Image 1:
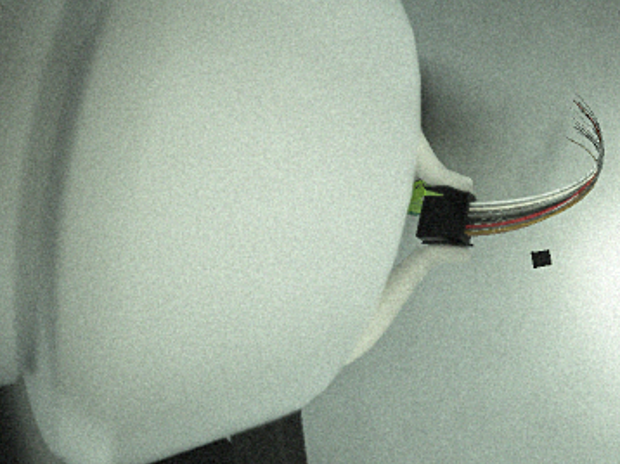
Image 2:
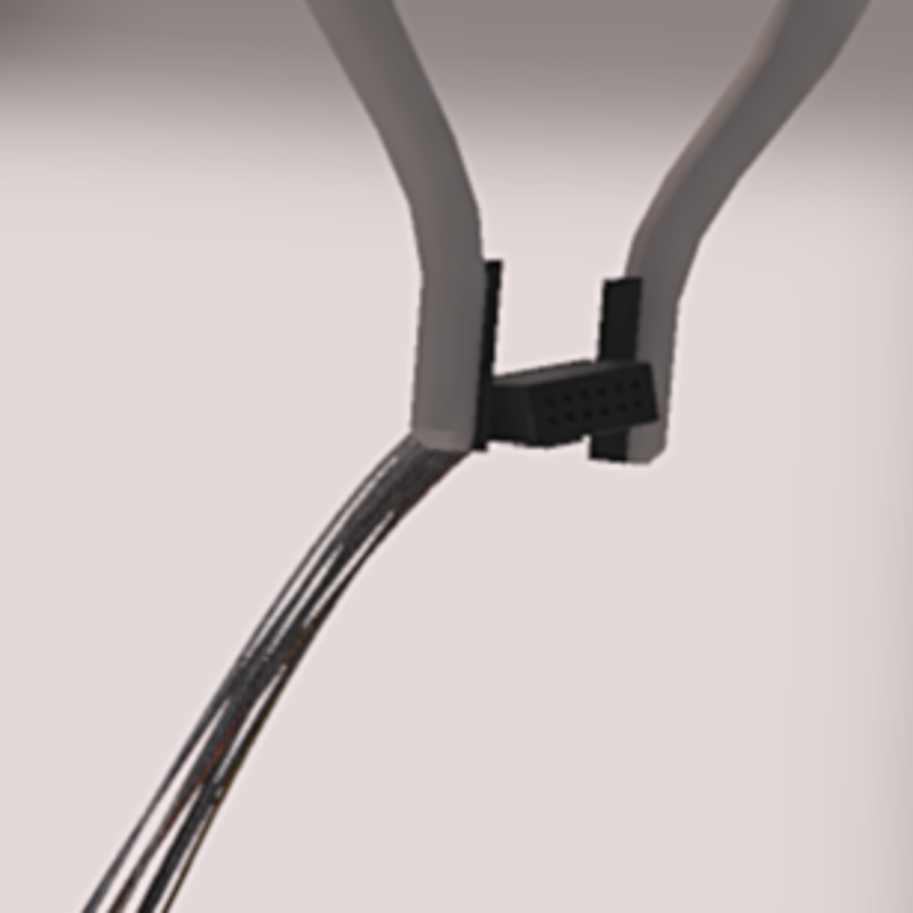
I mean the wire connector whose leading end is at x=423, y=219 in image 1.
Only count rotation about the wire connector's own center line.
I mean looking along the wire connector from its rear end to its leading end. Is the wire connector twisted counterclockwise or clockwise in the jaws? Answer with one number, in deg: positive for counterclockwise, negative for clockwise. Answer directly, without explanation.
-14
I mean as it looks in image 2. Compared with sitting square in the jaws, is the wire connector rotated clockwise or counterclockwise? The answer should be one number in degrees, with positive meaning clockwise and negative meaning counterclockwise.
-14
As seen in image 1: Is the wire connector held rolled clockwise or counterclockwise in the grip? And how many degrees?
14° clockwise
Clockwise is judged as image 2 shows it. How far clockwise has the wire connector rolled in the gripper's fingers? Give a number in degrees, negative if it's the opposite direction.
-14
